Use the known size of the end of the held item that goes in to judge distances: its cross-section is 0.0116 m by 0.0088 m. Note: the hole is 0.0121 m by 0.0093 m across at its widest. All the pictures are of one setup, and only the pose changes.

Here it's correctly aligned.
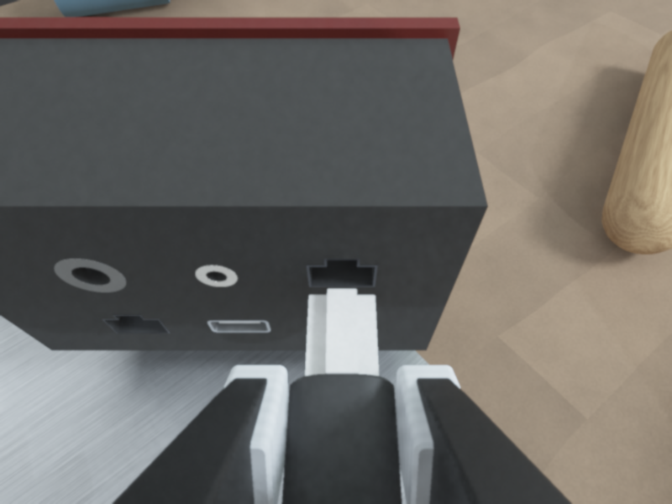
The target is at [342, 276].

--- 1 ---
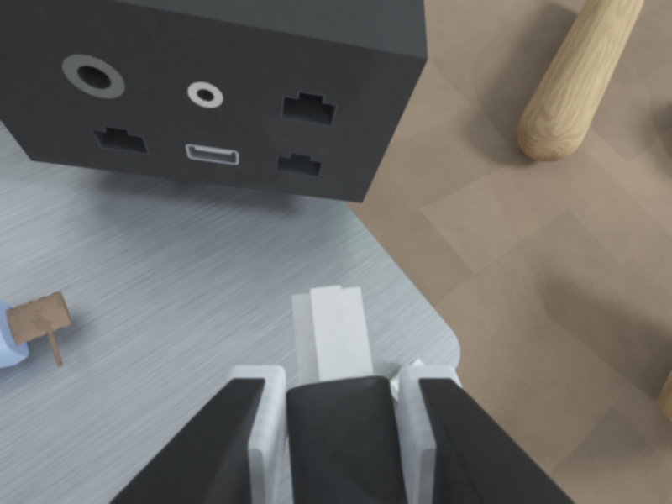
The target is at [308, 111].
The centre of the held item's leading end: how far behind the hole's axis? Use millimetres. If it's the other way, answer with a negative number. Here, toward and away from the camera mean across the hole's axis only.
-8.3
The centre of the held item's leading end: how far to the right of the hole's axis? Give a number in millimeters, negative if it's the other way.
6.1
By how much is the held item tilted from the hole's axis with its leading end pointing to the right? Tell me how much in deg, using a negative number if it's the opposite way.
-9

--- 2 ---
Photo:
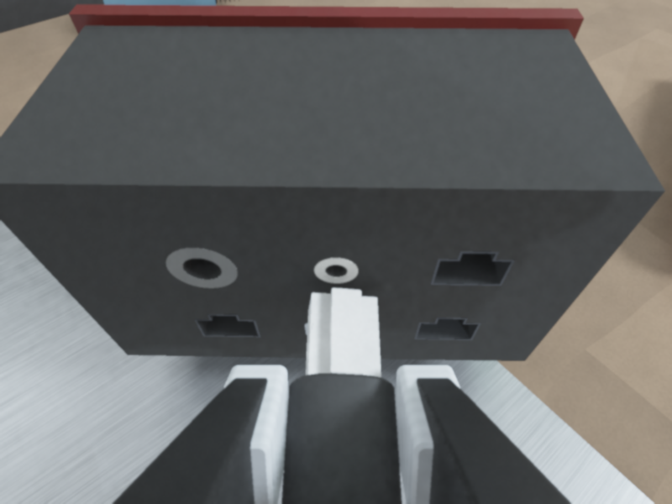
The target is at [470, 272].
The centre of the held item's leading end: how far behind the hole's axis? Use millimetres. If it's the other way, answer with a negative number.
1.8
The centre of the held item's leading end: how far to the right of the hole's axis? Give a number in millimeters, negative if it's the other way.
-23.3
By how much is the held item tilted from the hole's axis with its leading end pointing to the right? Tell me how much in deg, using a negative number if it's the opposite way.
0

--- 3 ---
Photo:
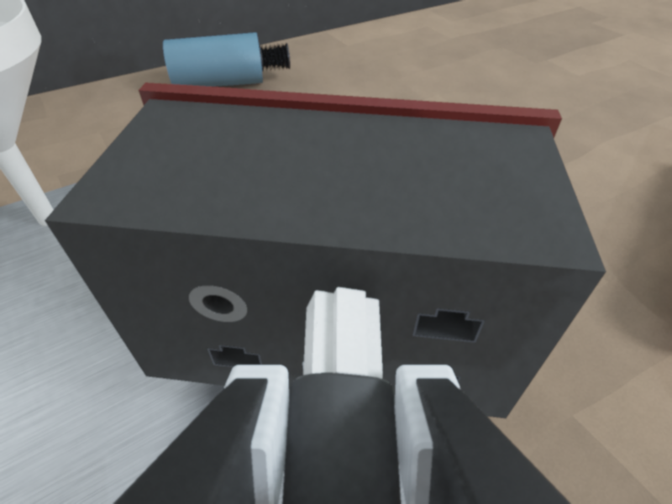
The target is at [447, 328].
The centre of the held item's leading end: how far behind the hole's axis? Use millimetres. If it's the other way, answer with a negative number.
-11.8
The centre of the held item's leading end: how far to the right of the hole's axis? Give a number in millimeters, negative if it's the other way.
-20.2
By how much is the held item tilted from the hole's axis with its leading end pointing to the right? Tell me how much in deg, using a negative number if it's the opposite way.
-6

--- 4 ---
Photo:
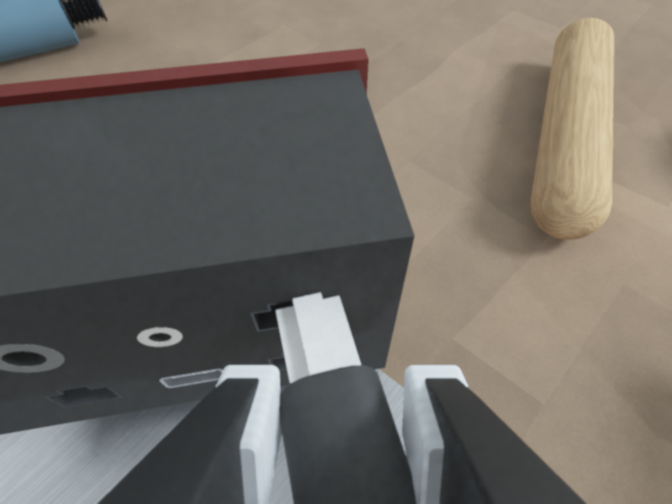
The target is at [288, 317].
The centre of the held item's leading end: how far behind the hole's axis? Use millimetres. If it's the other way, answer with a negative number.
-2.5
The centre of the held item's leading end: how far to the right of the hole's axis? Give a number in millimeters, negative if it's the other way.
4.0
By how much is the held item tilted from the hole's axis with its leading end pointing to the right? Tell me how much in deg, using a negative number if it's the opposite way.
-5

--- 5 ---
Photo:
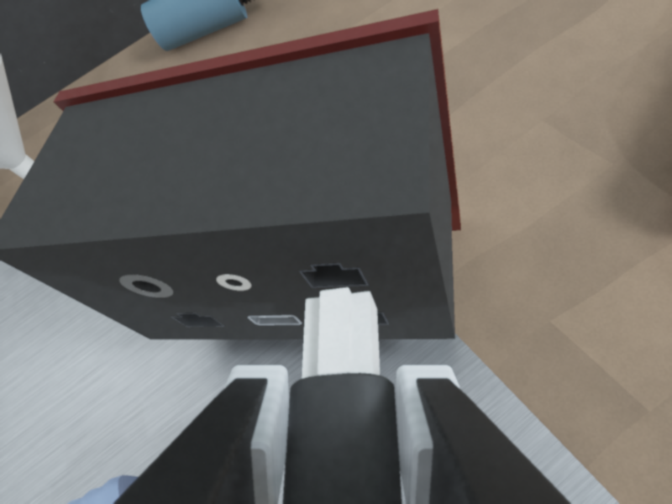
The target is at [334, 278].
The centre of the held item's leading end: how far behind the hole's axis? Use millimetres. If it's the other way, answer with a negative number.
-8.4
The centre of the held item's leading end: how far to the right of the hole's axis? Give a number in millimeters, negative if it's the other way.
2.0
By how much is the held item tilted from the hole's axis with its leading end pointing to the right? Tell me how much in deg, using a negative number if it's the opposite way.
-5

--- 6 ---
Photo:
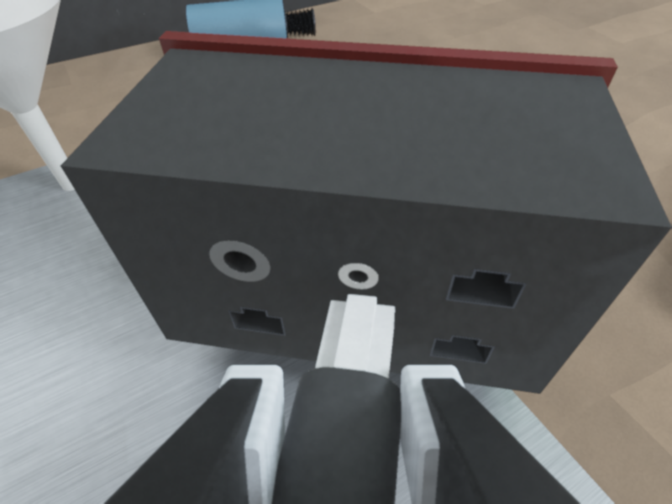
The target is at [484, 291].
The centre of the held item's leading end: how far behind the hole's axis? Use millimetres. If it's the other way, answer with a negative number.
0.6
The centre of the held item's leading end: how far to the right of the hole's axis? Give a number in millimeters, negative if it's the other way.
-22.1
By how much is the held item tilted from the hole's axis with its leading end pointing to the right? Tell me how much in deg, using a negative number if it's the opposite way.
0

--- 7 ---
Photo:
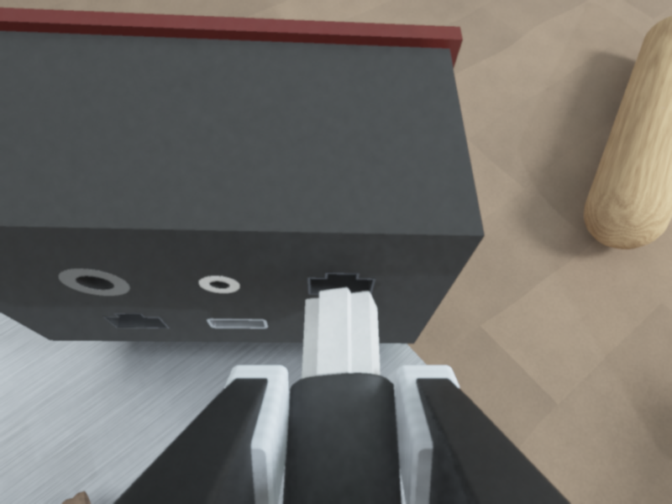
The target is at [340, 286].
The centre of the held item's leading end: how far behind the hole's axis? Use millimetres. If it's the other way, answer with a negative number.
-4.9
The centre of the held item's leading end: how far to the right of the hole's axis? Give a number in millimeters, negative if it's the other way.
0.2
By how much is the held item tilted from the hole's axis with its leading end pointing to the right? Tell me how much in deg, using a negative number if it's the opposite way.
0
